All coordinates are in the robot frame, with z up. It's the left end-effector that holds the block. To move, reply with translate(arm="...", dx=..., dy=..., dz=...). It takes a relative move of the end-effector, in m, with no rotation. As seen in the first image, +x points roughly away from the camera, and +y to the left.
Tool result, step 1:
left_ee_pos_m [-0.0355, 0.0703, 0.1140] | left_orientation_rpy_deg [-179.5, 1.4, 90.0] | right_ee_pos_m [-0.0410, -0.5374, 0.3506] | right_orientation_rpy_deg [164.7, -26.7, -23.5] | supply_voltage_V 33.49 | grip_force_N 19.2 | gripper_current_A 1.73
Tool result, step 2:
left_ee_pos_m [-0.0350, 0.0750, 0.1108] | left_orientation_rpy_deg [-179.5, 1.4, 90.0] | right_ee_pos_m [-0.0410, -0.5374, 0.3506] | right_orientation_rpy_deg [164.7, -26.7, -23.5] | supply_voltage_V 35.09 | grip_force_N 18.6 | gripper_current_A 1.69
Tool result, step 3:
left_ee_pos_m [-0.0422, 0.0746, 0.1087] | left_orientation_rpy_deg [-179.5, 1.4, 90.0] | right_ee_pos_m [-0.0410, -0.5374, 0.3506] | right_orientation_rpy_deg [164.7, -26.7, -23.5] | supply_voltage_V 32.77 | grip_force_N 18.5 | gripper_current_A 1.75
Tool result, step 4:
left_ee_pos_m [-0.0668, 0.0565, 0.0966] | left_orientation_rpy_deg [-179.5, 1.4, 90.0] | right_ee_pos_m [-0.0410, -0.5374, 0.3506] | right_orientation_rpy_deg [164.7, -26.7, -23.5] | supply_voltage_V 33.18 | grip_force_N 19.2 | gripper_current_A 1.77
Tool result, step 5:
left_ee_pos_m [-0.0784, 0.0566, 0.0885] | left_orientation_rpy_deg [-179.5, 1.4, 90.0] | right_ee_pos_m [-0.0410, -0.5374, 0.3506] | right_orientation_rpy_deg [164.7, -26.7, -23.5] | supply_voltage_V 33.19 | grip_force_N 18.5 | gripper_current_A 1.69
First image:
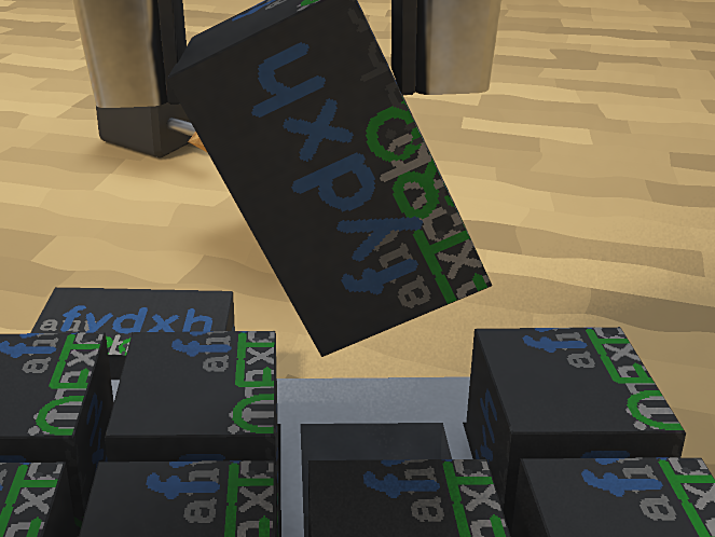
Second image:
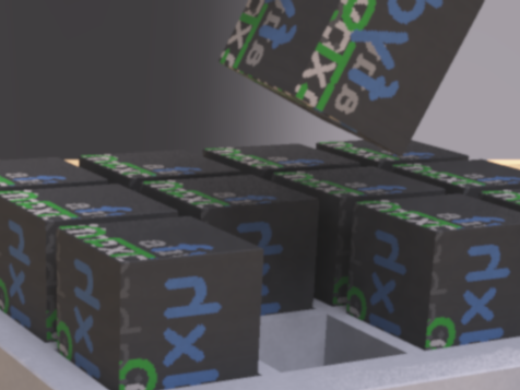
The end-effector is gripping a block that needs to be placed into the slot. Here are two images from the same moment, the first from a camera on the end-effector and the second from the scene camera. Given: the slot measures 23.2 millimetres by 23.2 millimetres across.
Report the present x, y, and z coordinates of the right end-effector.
[-0.0410, -0.5374, 0.3506]
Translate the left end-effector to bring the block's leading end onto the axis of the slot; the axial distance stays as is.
translate(arm="left", dx=0.0012, dy=0.0010, dz=0.0000)
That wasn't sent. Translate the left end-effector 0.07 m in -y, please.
translate(arm="left", dx=0.0000, dy=-0.0700, dz=0.0000)
